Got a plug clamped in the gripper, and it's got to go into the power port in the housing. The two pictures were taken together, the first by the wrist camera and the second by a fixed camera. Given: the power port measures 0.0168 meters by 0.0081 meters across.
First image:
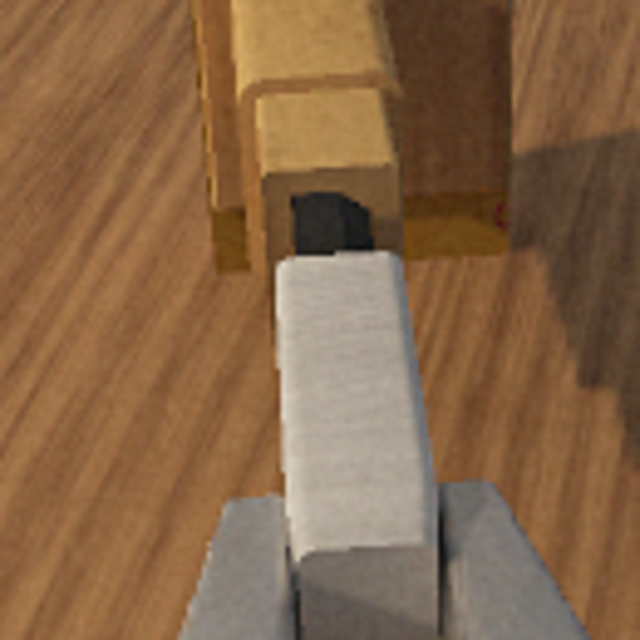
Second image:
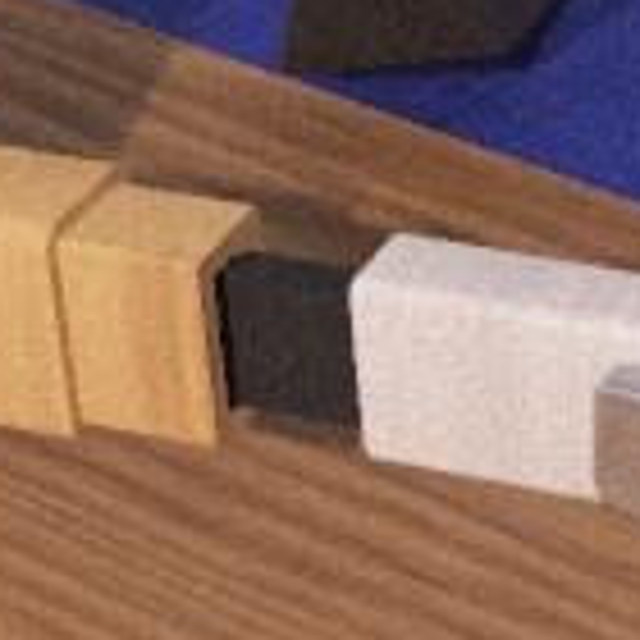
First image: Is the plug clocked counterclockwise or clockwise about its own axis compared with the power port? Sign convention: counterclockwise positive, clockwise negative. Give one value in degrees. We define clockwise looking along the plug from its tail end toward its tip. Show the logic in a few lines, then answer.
Across its tip, its midline runs from [296, 260] to [370, 255]
Matched to the power port, that would run from [296, 260] to [370, 255]
So it's rolled about 0°
=> 0
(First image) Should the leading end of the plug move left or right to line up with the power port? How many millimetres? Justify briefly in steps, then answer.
Tip at [333, 258], power port at [334, 260]
Gap along the axis ≈ 1.3 mm
Pushed straight in, it lands at [332, 251]
Its miss has a component of 0.4 px left
Scale that way ≈ 9.61 px/mm
Offset = 0.4 / 9.61 = 0.0 mm
=> 0.0 mm
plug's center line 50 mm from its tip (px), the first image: [366, 601]
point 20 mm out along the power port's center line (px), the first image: [349, 376]
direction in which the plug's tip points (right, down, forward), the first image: [-0.04, -0.64, 0.77]
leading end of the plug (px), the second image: [248, 320]
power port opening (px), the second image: [238, 327]
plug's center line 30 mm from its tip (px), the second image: [509, 368]
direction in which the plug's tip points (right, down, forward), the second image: [-0.92, -0.18, 0.35]
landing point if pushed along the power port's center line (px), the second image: [237, 318]
